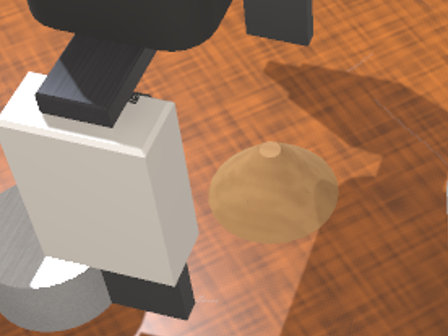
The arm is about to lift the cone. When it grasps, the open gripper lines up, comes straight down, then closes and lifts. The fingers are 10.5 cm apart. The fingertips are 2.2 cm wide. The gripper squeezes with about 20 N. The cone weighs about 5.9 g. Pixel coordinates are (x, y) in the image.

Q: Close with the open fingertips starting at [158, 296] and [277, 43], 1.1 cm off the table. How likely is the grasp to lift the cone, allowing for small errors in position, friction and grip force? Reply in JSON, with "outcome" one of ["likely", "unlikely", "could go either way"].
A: {"outcome": "unlikely"}
